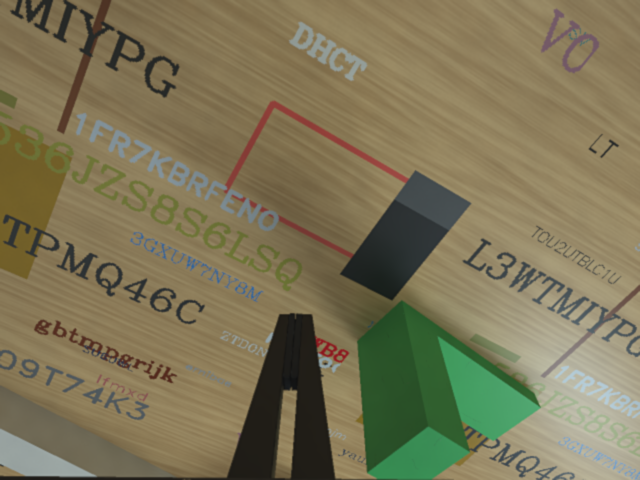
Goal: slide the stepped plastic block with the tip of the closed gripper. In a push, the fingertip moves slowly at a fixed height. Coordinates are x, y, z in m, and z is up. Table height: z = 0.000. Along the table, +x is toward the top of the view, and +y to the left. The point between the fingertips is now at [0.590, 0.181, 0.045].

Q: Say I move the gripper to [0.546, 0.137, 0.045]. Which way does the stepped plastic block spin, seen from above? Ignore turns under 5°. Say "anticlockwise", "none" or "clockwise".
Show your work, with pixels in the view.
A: The push goes from [296, 319] to [419, 417].
In the view, it goes mostly right.
The center of mass is at [426, 386]. Projected to the push's height, it's at [435, 428].
The push's line passes through the center of mass.
Pushing right, through the center of mass, slides it with almost no turn.
Answer: none
